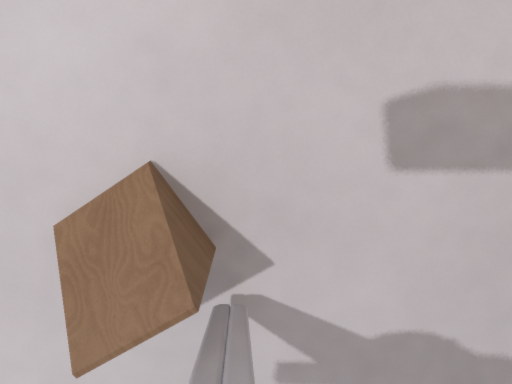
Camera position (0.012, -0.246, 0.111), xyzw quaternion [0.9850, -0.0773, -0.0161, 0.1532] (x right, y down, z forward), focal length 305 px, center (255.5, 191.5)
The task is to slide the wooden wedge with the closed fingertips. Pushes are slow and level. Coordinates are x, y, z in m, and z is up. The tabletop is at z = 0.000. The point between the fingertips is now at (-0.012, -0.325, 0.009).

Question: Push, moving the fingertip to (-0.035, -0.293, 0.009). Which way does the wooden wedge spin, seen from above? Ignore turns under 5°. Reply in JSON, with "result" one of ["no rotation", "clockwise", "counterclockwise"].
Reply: {"result": "counterclockwise"}
